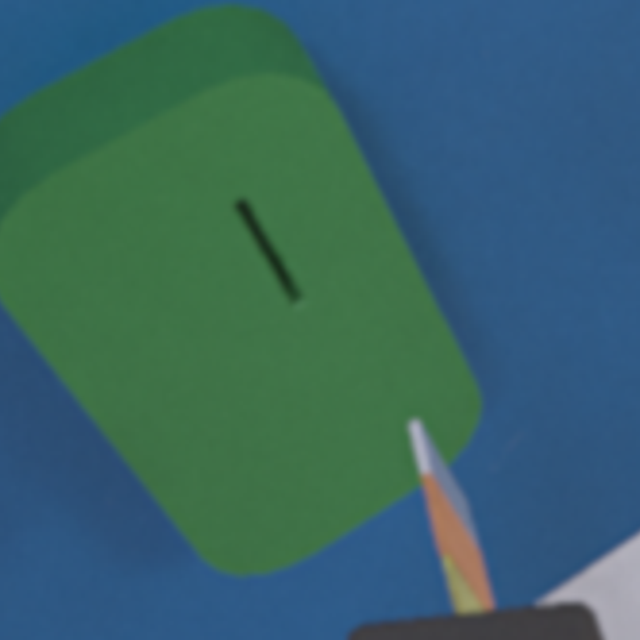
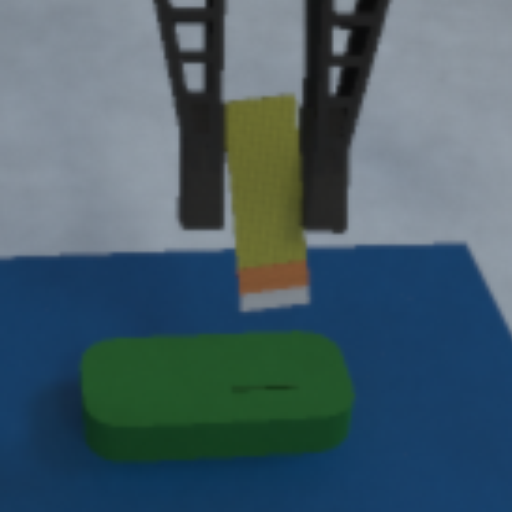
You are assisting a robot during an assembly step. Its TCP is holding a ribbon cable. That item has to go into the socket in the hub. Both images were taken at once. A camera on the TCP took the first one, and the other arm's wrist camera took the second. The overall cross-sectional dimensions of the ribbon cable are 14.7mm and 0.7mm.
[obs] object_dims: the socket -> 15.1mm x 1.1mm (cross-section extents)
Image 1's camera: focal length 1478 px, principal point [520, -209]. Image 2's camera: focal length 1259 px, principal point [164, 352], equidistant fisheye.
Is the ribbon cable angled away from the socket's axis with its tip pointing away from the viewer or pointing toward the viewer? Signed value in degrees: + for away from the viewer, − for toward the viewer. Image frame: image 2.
-10
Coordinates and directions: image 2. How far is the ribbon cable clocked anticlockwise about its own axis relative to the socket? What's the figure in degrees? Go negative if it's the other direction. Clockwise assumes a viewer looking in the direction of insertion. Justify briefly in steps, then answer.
Across its tip, its midline runs from [241, 311] to [309, 302]
Matched to the socket, that would run from [241, 311] to [309, 302]
So it's rolled about 0°
Final answer: 0
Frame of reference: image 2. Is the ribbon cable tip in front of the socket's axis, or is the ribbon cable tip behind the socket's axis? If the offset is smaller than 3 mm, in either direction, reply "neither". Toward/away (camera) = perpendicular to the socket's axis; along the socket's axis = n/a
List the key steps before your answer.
Image 2: tip at [275, 306], socket at [264, 387]
Image 1: tip at [439, 464], socket at [270, 255]
Let g be the gap along the axis, d the offset away from image 2's camera, and s the offset to the right in image 2
s ≈ 0.5 mm
In image 2 it looks 17.4 mm out along the axis: 0.76 g + 0.65 d = 17.4
In image 1 it looks 5.2 mm across the axis (right is positive): -0.99 d + 0.15 s = 5.2
Solving: g = 27.3 mm, d = -5.2 mm
Final answer: in front
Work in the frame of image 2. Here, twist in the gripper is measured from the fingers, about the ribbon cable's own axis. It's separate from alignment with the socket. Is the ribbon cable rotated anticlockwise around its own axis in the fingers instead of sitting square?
yes
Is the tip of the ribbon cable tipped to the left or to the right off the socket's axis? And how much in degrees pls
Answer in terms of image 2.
right, 9°
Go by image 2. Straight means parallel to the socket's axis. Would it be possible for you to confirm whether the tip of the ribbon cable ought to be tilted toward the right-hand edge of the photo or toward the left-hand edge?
It ought to be tilted toward the left-hand edge.
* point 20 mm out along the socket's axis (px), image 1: [344, 424]
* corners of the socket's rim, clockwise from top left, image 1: [233, 206], [244, 200], [304, 301], [294, 307]
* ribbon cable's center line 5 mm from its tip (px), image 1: [454, 527]
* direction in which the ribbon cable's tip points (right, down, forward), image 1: [-0.27, -0.59, 0.76]
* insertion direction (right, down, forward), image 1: [-0.43, -0.42, 0.80]
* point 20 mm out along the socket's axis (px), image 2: [271, 318]
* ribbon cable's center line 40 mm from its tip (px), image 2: [261, 128]
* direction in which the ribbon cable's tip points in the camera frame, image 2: [0.10, 0.88, 0.46]
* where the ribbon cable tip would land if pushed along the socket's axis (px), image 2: [265, 402]
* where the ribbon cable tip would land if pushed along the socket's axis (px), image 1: [323, 230]
